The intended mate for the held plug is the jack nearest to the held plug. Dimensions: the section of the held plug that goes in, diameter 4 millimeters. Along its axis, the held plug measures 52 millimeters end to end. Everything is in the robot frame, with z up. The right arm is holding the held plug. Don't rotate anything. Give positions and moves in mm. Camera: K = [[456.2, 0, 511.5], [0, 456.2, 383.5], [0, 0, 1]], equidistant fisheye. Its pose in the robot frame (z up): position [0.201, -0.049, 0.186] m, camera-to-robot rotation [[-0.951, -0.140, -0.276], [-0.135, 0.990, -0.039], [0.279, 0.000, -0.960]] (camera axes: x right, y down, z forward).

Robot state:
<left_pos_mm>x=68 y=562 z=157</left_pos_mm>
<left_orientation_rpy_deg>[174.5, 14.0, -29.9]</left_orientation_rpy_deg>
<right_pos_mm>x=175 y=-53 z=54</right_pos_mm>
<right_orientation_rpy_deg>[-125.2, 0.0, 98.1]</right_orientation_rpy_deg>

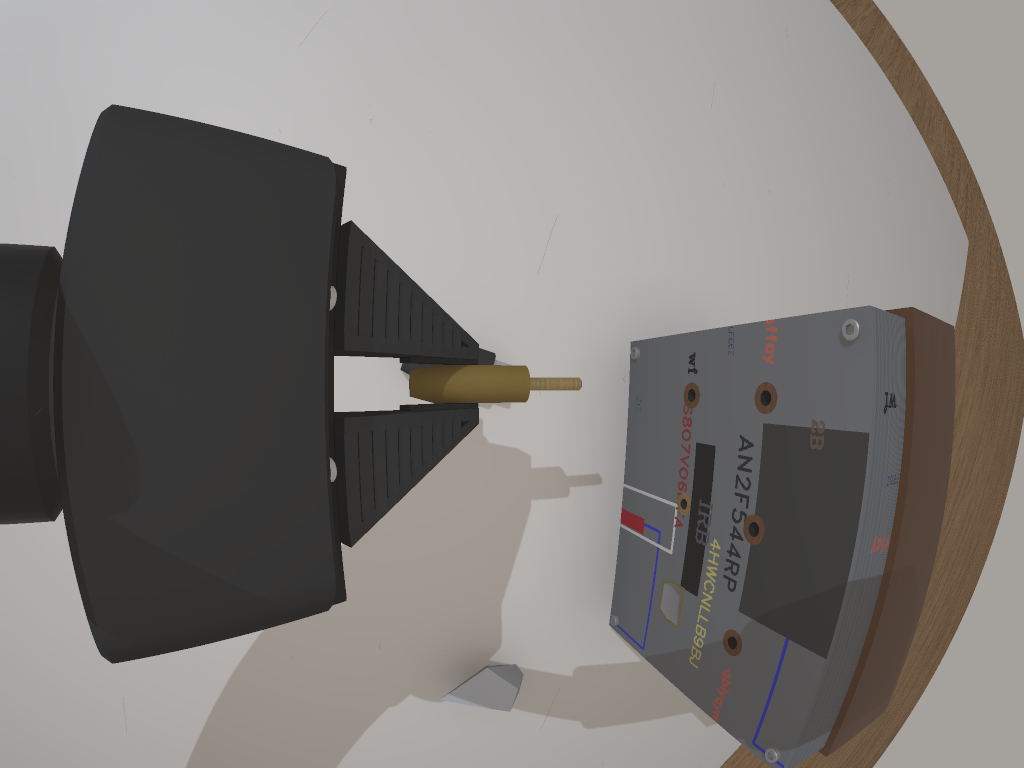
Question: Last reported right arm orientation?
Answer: [-125.2, 0.0, 98.1]
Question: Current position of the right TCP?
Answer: x=175 y=-53 z=54
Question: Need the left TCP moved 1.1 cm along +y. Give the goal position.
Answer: x=68 y=573 z=157
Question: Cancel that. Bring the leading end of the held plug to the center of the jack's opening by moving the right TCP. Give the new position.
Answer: x=132 y=-55 z=55
